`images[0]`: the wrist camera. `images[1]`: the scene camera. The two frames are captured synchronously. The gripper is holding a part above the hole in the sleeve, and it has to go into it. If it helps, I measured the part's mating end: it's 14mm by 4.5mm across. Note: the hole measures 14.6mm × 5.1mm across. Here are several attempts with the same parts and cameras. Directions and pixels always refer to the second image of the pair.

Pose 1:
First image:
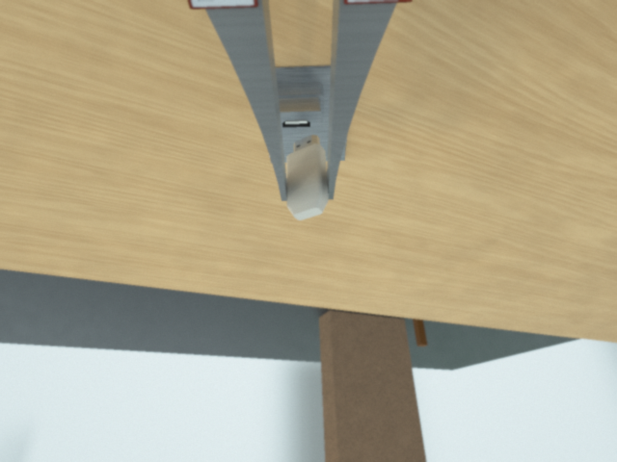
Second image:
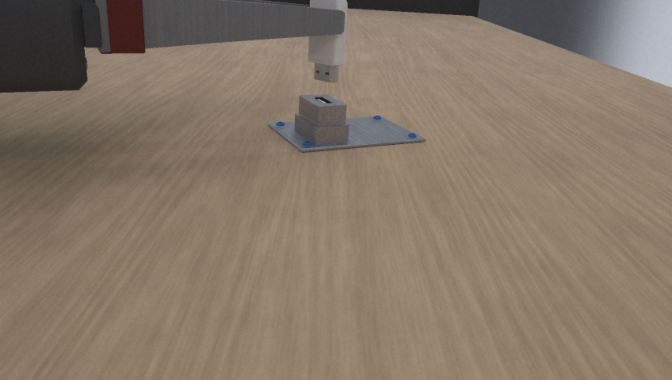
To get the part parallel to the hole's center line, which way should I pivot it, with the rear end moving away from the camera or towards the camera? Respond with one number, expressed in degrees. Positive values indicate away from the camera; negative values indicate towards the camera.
0
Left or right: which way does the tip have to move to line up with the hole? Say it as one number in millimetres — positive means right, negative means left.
-1
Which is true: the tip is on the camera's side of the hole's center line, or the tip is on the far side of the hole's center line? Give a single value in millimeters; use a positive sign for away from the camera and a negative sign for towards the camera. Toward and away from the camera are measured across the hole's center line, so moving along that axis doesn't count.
5
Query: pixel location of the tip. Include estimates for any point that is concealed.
[324, 80]
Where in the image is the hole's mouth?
[322, 100]
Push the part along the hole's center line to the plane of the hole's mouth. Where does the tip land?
[323, 97]
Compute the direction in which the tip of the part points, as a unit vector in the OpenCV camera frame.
[-0.06, 0.93, 0.37]

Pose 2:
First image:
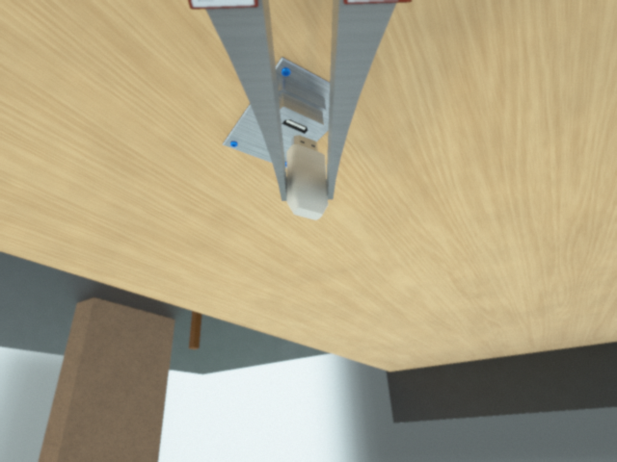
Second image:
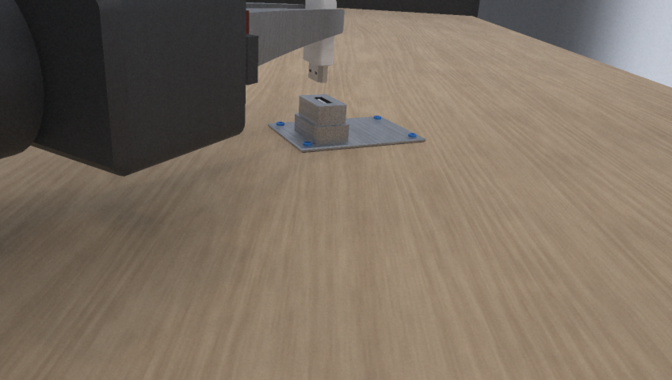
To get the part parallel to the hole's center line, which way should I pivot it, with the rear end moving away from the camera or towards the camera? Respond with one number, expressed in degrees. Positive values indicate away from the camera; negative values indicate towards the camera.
2
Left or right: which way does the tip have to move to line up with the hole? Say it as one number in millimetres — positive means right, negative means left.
4
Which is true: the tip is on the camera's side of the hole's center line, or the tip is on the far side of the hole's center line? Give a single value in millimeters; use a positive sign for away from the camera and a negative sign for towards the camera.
3
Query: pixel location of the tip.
[316, 79]
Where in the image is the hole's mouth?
[322, 100]
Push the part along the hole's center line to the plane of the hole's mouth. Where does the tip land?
[315, 98]
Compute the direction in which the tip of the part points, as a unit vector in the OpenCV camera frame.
[-0.07, 0.92, 0.39]

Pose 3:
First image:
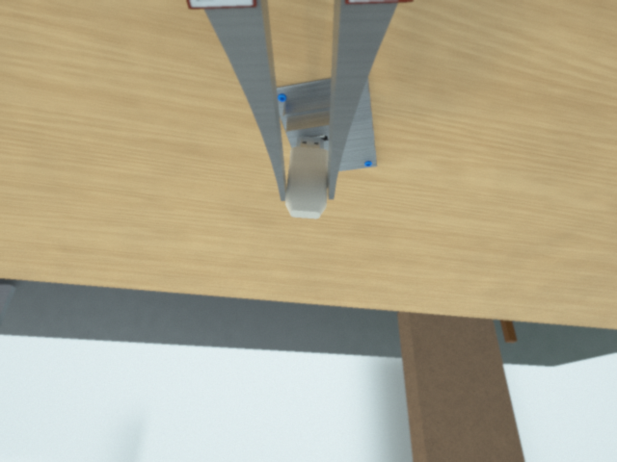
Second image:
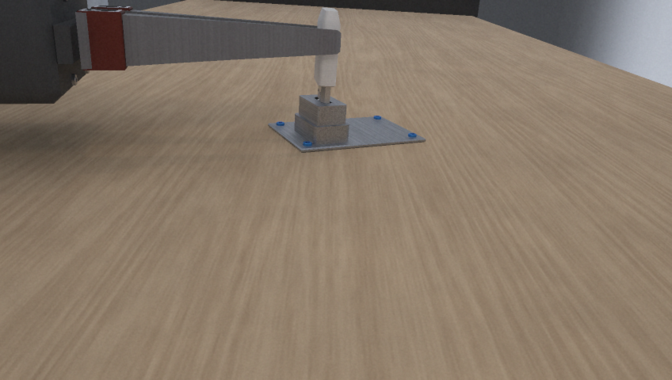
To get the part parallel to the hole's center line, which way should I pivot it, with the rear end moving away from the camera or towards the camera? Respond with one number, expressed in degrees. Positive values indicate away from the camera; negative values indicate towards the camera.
3
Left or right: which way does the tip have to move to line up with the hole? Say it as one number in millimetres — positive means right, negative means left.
0
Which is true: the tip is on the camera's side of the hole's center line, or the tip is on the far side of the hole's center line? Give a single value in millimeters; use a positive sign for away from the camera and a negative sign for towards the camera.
-2
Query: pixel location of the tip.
[323, 99]
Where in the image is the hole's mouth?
[322, 100]
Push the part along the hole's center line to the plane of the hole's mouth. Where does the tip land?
[323, 100]
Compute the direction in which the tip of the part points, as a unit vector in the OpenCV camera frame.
[-0.08, 0.91, 0.41]

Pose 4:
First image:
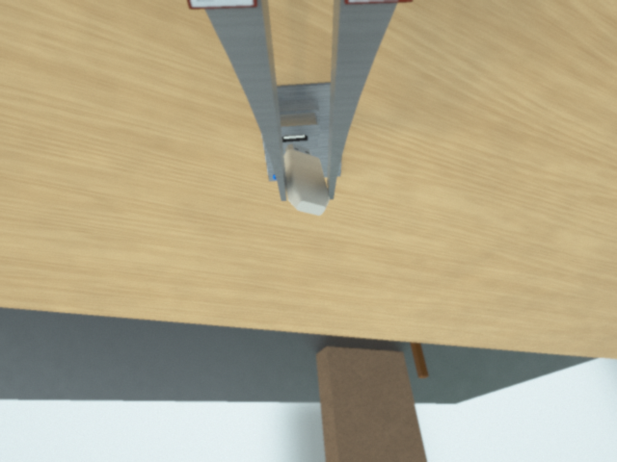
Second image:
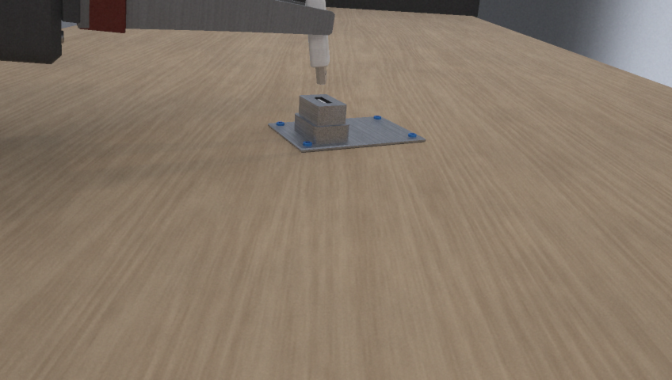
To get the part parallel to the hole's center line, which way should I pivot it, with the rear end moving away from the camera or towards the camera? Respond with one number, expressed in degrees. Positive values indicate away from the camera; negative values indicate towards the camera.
0
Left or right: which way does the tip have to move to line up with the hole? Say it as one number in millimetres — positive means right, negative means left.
1
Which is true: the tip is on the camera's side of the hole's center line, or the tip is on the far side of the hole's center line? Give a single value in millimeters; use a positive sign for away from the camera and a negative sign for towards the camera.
2
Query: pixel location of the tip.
[321, 81]
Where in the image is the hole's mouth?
[322, 100]
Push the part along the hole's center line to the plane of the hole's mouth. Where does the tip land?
[321, 99]
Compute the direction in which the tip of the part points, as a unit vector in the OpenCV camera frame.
[0.07, 0.93, 0.36]

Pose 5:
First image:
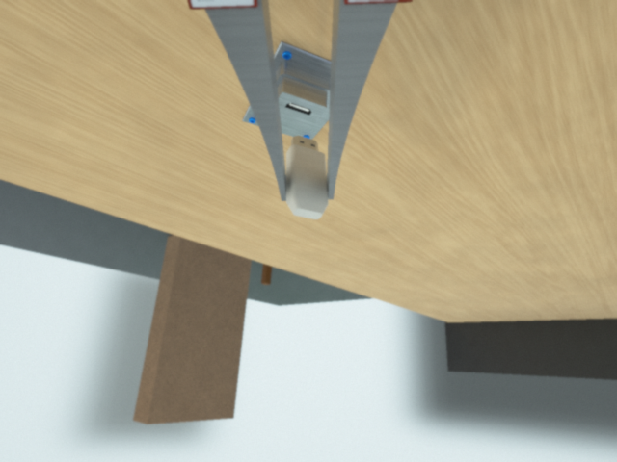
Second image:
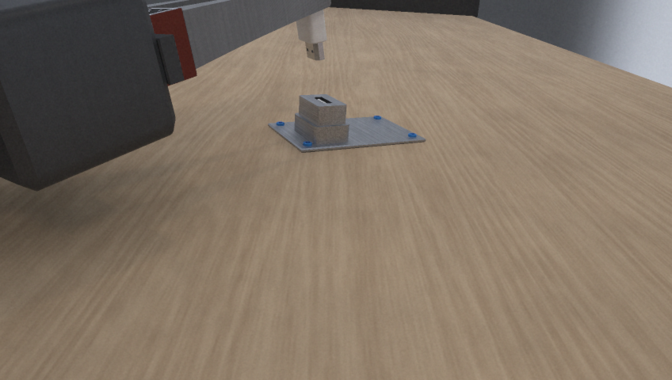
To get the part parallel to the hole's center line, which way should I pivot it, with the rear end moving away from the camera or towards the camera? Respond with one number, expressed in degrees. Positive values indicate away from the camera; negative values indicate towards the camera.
4
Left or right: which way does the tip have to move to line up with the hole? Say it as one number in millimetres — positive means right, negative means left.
5
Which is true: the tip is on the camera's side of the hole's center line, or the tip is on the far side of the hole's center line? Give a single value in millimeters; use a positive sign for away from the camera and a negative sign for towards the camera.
2
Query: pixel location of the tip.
[315, 58]
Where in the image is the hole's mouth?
[322, 100]
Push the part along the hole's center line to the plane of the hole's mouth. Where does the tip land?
[313, 98]
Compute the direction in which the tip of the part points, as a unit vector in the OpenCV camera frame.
[0.12, 0.89, 0.44]

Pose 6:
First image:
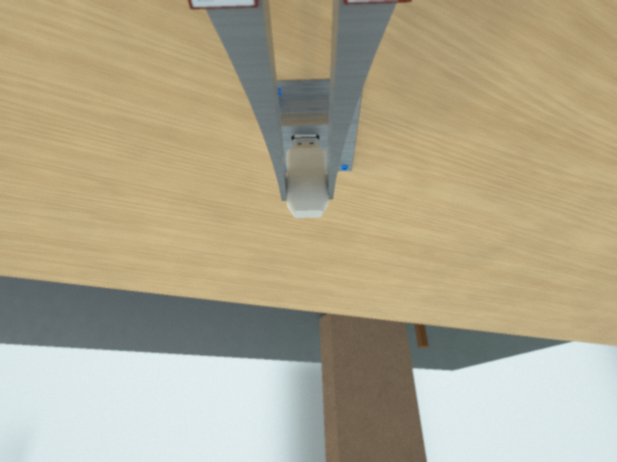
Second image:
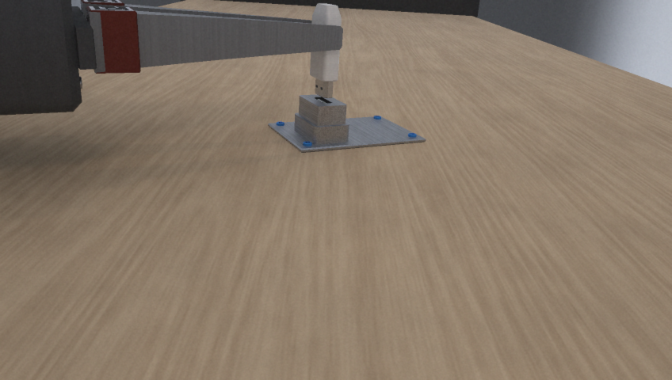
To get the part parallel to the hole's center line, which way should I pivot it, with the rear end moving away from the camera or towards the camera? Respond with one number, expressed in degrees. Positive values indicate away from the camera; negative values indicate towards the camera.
0
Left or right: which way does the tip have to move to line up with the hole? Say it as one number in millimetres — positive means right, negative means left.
0
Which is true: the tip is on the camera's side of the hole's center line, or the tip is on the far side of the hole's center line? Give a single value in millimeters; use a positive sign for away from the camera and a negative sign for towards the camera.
0
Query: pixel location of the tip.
[322, 95]
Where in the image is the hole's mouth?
[322, 100]
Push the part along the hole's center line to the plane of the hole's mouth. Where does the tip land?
[322, 100]
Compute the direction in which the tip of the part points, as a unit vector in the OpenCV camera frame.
[-0.06, 0.93, 0.37]
